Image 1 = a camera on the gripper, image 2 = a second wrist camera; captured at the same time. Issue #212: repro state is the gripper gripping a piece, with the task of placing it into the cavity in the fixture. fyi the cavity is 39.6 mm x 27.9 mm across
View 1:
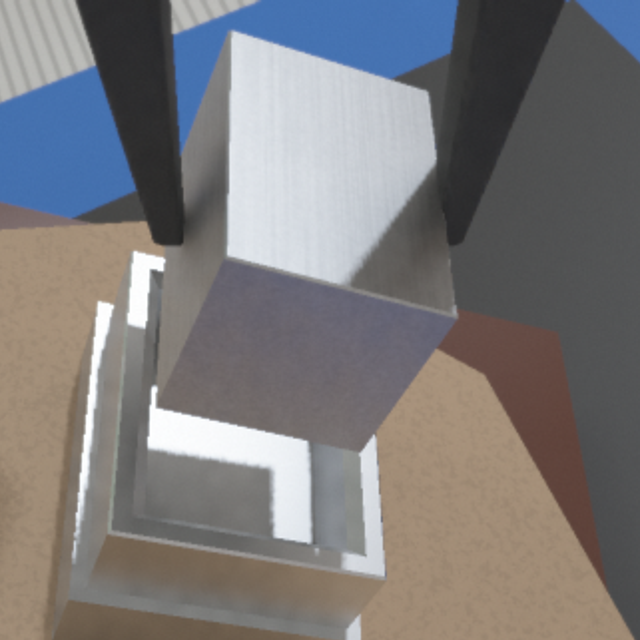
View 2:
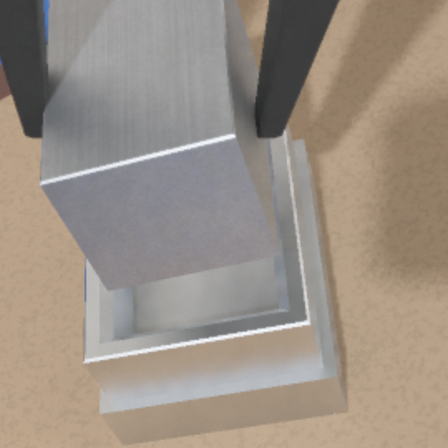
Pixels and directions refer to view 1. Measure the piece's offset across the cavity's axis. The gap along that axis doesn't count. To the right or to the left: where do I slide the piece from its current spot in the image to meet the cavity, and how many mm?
To the right, 4.5 mm
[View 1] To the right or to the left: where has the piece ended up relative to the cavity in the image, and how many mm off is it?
To the left, 4.5 mm
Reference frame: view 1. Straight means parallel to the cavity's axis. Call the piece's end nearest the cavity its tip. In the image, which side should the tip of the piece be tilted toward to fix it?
Right
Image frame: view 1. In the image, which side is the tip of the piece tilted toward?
Left
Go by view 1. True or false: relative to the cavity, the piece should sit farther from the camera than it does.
False
